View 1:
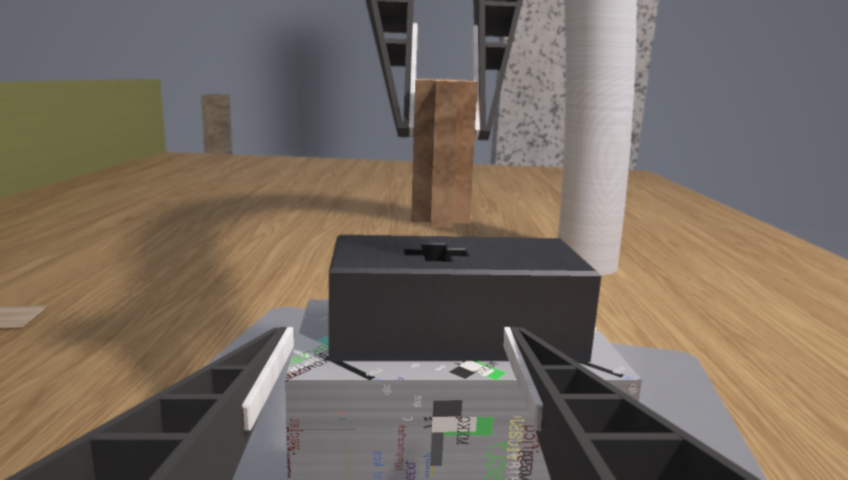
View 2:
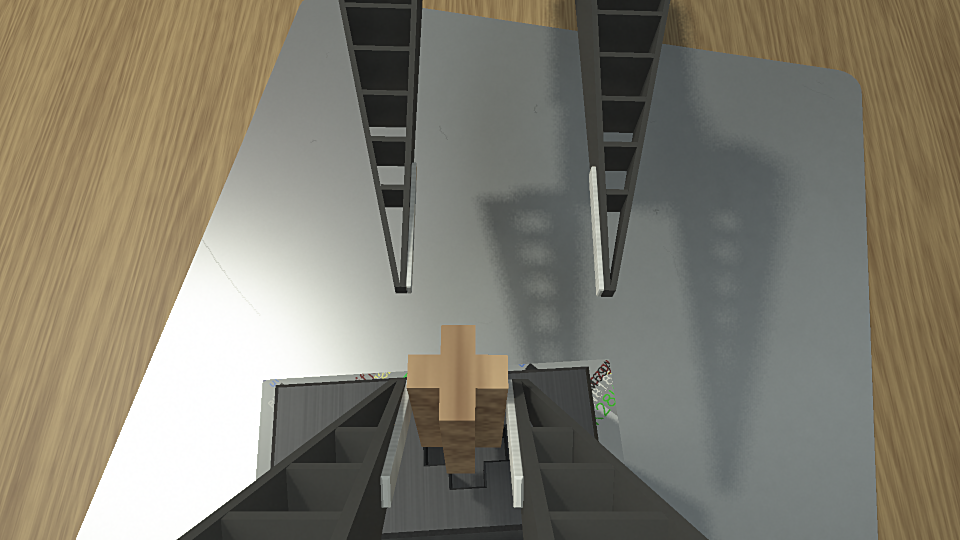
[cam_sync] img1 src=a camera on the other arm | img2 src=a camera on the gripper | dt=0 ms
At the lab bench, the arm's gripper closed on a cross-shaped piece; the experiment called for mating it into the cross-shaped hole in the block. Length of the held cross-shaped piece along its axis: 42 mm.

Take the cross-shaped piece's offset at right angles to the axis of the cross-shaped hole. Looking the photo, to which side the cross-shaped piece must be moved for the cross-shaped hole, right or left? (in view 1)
Left

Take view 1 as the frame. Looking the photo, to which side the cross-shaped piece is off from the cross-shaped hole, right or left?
Right

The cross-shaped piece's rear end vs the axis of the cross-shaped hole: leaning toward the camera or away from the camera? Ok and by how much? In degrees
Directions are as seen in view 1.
Toward, 1°

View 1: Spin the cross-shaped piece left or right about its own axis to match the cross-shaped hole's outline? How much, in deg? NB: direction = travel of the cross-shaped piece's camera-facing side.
Right, 4°
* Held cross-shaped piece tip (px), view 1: [440, 220]
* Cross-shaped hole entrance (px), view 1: [435, 251]
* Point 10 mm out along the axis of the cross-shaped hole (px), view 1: [437, 221]
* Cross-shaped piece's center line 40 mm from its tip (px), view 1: [445, 87]
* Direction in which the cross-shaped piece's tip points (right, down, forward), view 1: [-0.03, 0.96, 0.28]
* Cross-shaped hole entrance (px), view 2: [465, 445]
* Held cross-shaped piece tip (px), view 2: [461, 433]
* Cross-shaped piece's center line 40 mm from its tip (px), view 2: [457, 374]
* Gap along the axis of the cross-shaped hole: 0.010 m
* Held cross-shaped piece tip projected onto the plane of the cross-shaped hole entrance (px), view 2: [462, 444]
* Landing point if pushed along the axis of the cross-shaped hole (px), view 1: [438, 252]
